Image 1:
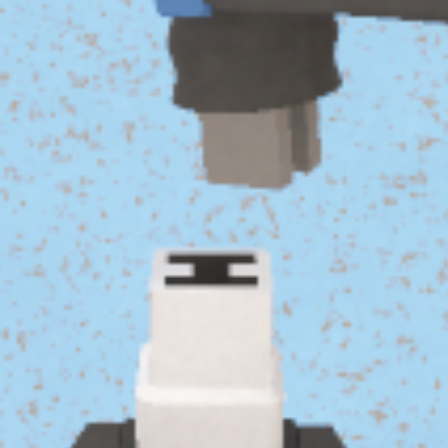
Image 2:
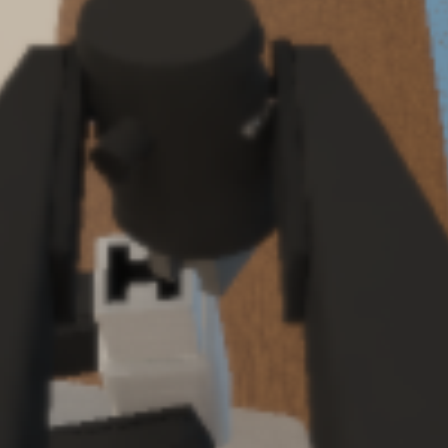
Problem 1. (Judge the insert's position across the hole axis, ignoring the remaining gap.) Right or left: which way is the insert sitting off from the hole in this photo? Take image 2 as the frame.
right
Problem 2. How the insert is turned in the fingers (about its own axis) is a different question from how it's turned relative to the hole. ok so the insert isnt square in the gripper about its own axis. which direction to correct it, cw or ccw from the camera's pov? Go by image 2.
ccw
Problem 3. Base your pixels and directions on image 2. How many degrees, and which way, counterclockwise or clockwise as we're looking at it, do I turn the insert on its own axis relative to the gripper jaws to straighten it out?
31 degrees counterclockwise
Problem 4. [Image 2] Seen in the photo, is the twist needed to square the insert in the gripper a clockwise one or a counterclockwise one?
It's a counterclockwise twist.
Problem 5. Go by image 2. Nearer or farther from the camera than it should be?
nearer
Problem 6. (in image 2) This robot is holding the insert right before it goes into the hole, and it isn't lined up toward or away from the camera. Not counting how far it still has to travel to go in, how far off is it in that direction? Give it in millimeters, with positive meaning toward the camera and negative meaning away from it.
+7 mm
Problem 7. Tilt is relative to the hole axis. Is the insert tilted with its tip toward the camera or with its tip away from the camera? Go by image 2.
It's tilted 5° with its tip toward the camera.
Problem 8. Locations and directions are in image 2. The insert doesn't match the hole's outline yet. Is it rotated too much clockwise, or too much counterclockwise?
It's rotated too much clockwise.
